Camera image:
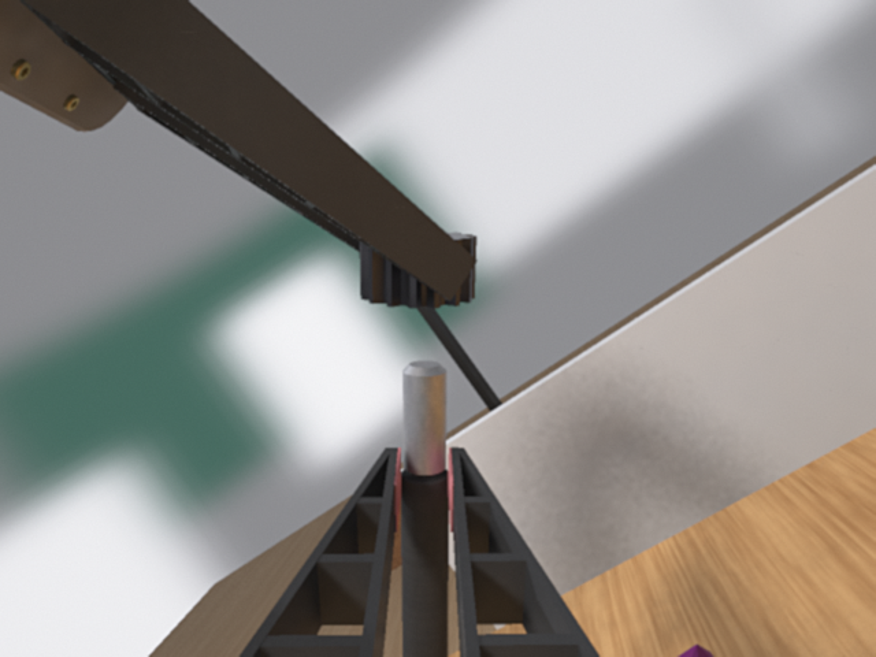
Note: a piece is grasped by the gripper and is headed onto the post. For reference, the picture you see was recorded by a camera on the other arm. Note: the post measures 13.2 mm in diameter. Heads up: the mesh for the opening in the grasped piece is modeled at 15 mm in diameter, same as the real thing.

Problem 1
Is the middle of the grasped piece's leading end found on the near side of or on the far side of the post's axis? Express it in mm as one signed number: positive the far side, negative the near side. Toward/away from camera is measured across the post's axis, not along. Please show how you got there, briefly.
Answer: Leading end at (417, 296), post at (424, 364)
Gap along the axis ≈ 16.9 mm
Pushed straight on, it lands at (417, 345)
Its miss has a component of 18.8 px to the far side
Scale that way ≈ 0.68 px/mm
Offset = 18.8 / 0.68 = 27.6 mm
Answer: +27.6
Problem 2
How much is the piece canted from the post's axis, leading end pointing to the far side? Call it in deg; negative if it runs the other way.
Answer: +4
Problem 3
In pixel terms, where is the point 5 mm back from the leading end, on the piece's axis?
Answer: (417, 282)
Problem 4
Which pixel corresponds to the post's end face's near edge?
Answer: (424, 367)
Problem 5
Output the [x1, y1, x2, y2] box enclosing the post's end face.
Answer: [409, 360, 440, 367]
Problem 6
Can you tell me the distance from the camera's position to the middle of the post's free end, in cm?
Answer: 16.0 cm
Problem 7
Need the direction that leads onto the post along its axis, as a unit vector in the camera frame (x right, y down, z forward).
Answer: [0.00, 0.98, 0.17]
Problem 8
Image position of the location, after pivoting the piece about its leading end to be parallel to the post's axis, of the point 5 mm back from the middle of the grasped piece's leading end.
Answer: (417, 281)
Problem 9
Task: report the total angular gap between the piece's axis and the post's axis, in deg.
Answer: 5
